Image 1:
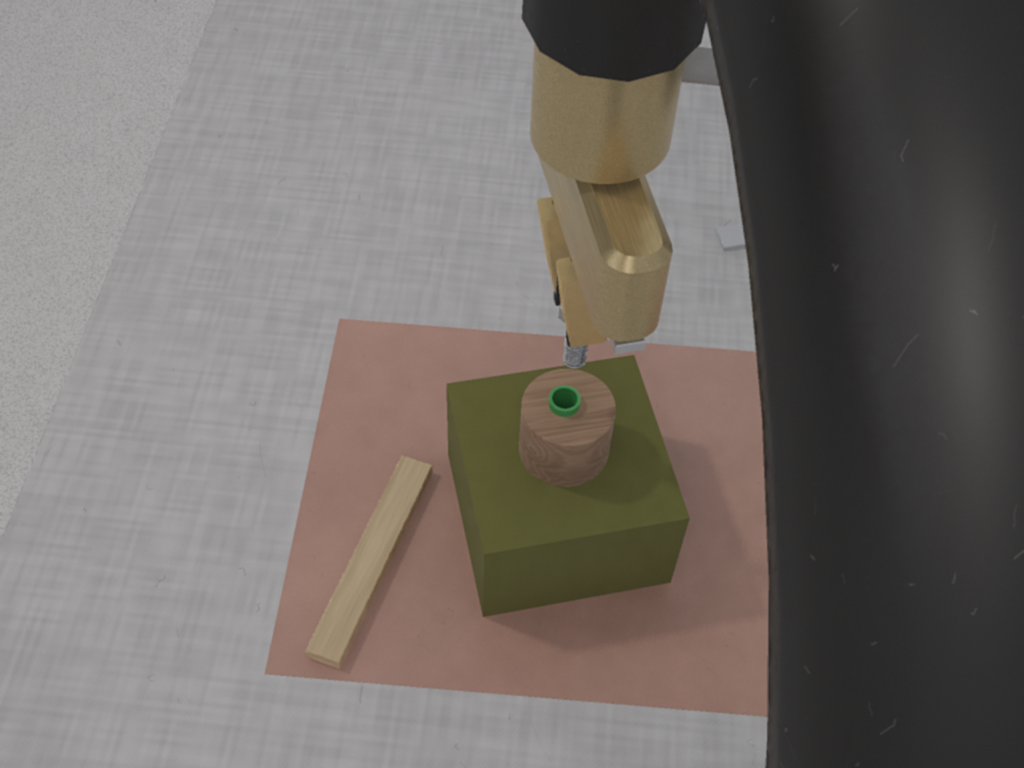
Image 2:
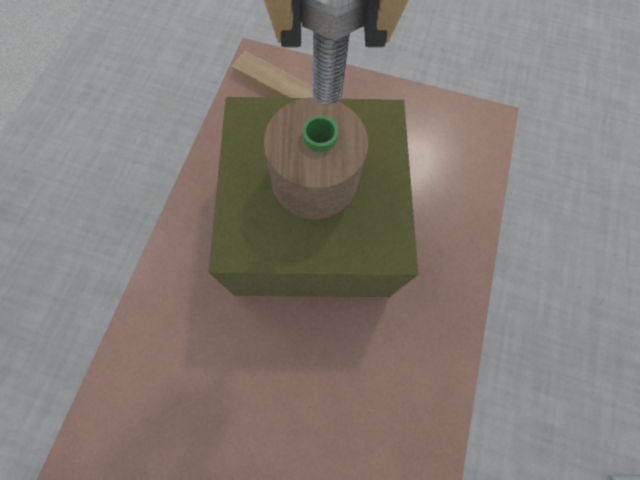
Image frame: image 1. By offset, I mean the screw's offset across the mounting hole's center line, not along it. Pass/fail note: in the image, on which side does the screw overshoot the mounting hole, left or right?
Right
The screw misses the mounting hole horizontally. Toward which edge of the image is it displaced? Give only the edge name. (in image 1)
right
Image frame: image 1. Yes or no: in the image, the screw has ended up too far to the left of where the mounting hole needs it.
No
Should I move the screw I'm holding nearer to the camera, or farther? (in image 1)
I should move it nearer.
